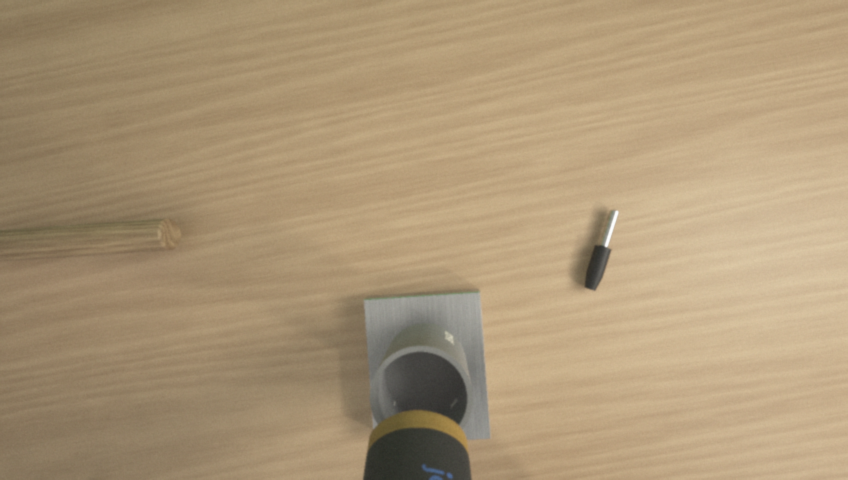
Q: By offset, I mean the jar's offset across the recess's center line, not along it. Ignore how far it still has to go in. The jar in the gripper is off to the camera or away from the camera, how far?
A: Away from the camera, 7.6 mm.

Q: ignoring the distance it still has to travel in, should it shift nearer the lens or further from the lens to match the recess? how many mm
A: nearer the lens, 7.6 mm

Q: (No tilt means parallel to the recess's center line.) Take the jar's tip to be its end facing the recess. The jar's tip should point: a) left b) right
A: b

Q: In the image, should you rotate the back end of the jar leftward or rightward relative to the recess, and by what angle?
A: Leftward, 5°

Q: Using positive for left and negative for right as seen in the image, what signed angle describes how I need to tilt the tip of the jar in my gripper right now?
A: -5°

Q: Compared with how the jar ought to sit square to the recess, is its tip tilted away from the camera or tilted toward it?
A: Toward it
